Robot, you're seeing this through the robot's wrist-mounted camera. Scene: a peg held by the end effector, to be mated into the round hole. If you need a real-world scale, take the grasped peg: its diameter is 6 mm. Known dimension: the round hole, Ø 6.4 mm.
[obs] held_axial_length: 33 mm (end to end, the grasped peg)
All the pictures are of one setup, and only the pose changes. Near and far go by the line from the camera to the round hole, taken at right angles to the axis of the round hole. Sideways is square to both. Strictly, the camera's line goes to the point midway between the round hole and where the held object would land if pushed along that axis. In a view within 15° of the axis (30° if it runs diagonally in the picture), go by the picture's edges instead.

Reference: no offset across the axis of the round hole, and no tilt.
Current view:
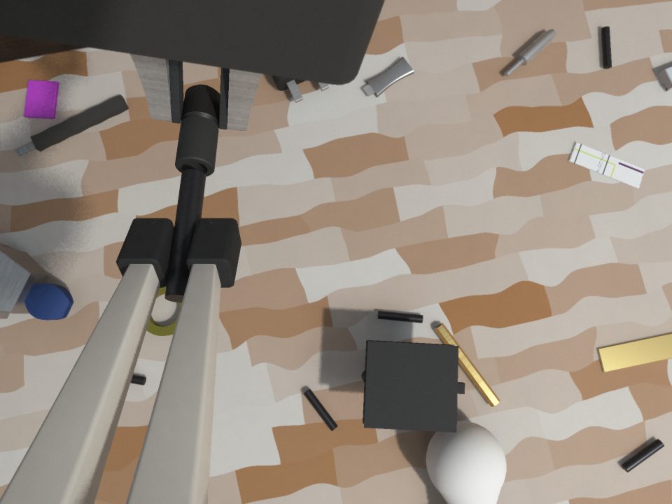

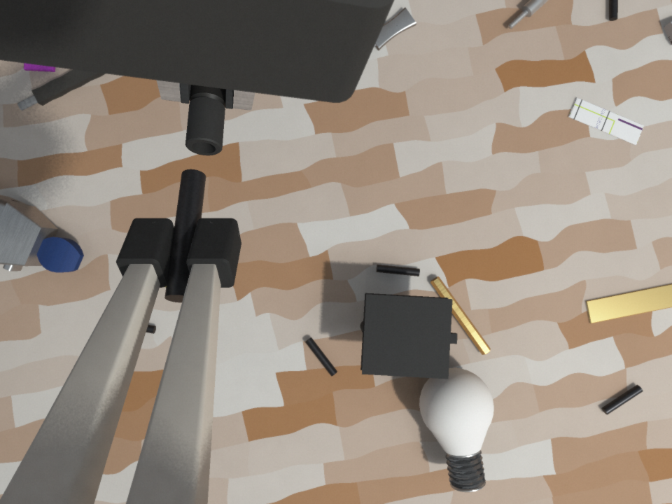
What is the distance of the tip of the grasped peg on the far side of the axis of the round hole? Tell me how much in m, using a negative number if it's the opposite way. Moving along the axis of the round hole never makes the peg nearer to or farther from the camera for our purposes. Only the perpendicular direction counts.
-0.0066
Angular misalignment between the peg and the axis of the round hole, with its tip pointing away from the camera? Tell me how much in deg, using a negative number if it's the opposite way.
6
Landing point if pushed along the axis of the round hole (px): [197, 135]

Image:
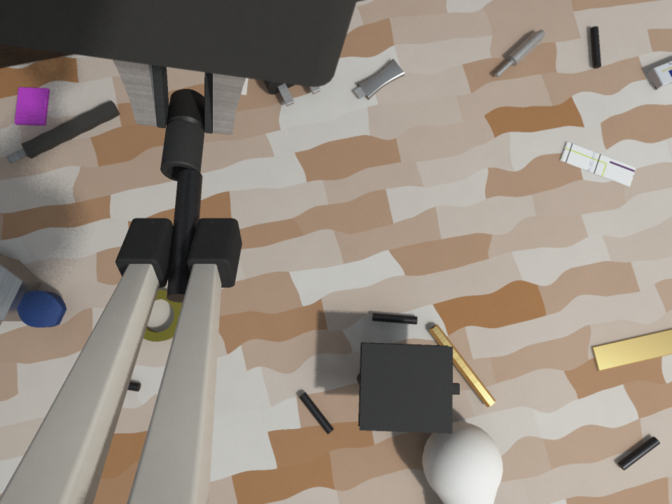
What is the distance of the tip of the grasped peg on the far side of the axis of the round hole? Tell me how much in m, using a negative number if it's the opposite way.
-0.0009
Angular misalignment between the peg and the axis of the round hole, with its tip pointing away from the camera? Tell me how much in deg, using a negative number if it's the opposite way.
1
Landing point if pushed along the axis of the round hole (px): [190, 172]

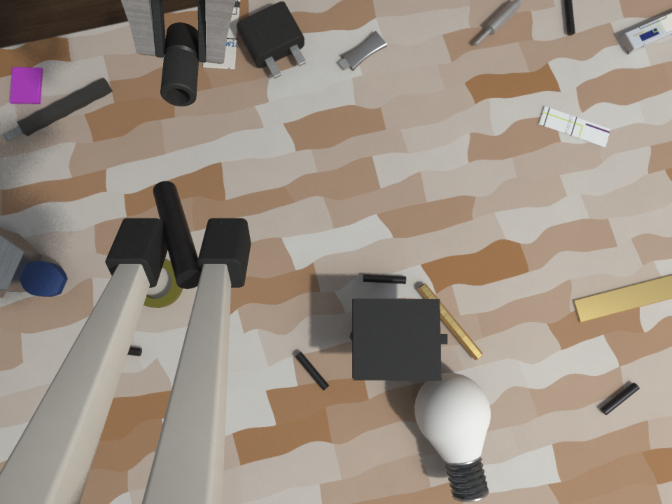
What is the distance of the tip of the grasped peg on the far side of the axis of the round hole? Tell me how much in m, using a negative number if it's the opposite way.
0.0012
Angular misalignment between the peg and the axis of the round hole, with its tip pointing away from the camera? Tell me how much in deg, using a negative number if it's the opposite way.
25
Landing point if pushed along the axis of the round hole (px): [173, 98]

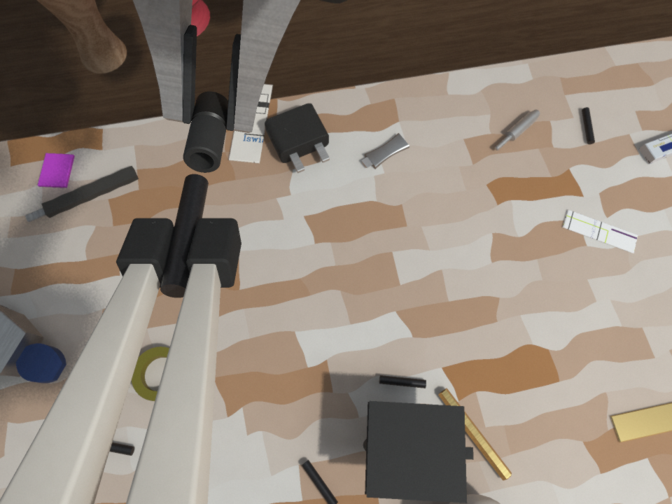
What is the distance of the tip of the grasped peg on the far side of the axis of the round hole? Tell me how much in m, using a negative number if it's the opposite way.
0.0001
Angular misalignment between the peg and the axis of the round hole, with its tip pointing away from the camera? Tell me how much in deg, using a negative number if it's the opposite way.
0
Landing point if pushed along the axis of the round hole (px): [201, 161]
